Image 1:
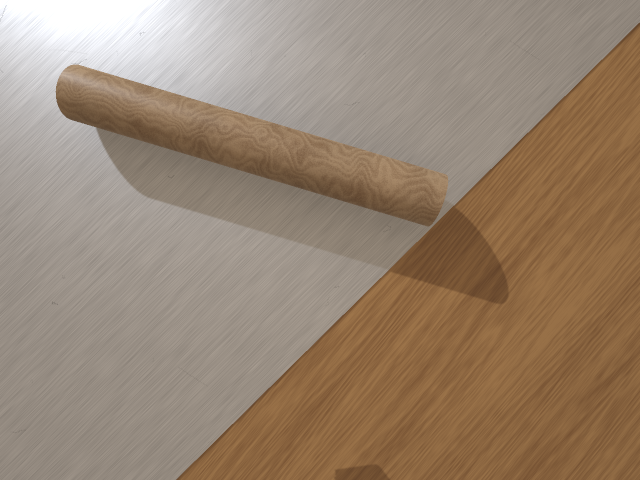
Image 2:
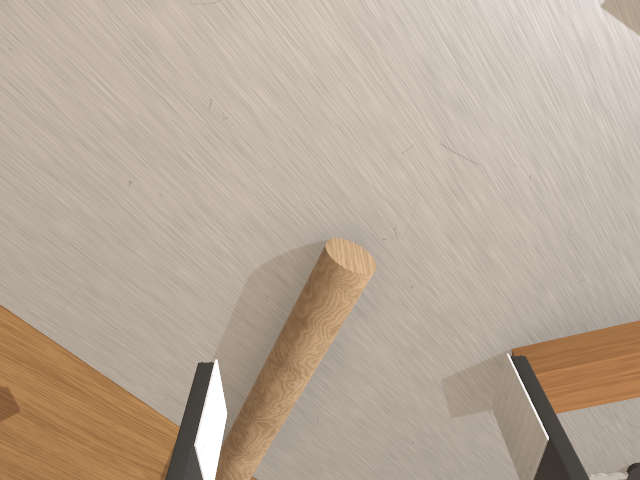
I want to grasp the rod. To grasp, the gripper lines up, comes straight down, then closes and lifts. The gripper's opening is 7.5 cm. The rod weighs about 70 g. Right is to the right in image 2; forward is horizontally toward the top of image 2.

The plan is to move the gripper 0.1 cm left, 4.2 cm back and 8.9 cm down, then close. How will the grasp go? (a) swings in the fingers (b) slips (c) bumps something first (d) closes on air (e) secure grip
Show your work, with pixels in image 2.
Open fingertips: [260, 301] and [417, 298]
Their height above the table: 3.1 cm
Way in: clear.
Between the pads: nothing. They close 0.3 cm short of it.
Answer: d
